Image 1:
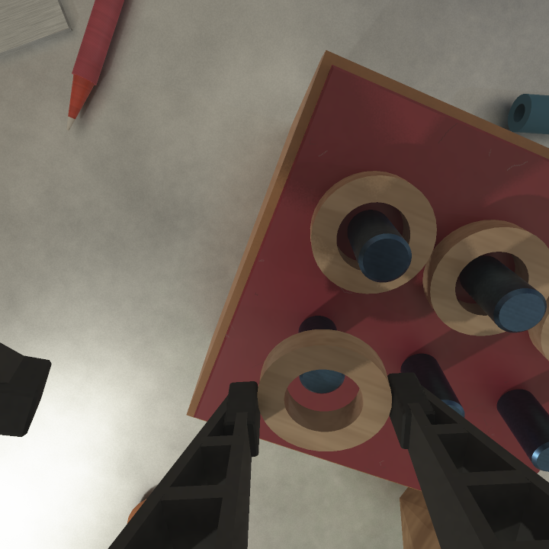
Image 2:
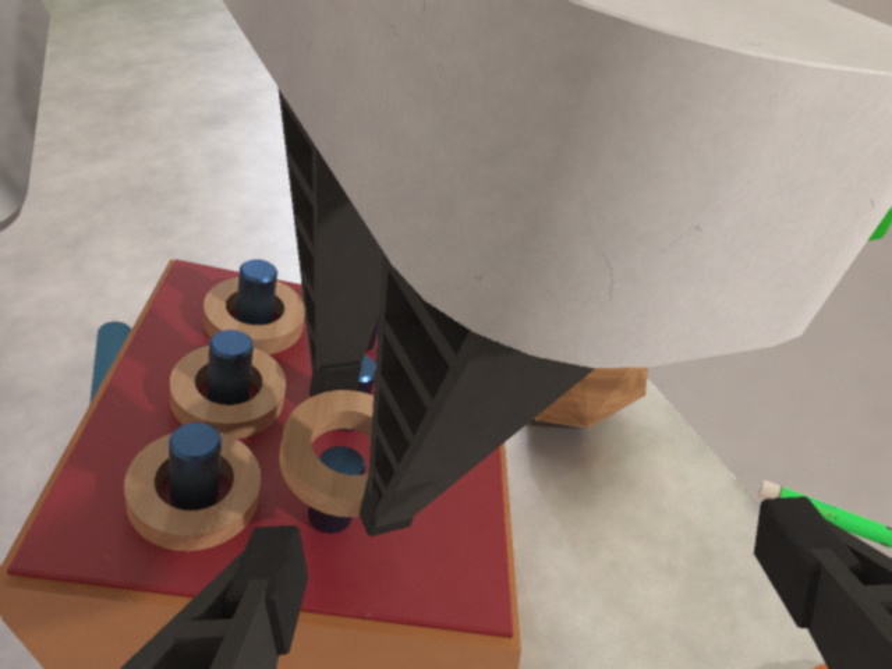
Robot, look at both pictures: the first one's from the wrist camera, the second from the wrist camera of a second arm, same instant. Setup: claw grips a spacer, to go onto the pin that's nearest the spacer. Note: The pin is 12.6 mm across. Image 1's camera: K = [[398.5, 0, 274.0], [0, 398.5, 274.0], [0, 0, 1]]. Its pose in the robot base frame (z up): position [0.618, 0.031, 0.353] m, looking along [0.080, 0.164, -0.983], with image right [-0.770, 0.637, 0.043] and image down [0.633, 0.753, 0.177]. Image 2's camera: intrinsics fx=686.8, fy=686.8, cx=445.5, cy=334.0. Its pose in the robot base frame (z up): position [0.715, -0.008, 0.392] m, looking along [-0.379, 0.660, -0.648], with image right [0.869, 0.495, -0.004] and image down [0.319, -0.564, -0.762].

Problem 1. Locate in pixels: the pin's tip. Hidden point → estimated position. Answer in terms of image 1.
[322, 377]
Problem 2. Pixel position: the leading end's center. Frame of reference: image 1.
[322, 382]
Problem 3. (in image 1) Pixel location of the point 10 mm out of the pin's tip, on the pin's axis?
[324, 402]
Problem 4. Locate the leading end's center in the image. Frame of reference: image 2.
[346, 459]
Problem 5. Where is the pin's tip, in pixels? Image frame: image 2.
[342, 462]
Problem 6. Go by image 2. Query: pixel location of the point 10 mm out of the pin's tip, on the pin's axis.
[348, 437]
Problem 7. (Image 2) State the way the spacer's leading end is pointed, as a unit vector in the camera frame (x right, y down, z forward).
[-0.26, 0.71, 0.66]
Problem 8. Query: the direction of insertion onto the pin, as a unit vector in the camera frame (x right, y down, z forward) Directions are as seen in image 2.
[-0.24, 0.74, 0.63]
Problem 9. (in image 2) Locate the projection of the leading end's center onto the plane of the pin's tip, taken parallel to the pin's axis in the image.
[345, 461]
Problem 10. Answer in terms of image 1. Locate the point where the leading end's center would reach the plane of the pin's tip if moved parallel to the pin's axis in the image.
[322, 380]
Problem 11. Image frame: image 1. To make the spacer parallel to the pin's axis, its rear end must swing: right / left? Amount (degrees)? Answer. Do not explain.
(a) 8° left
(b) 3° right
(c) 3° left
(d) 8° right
b
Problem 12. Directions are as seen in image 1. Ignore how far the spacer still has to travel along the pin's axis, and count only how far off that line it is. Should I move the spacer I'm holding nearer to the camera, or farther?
I should move it nearer.
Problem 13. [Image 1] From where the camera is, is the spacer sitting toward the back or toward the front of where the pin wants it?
back
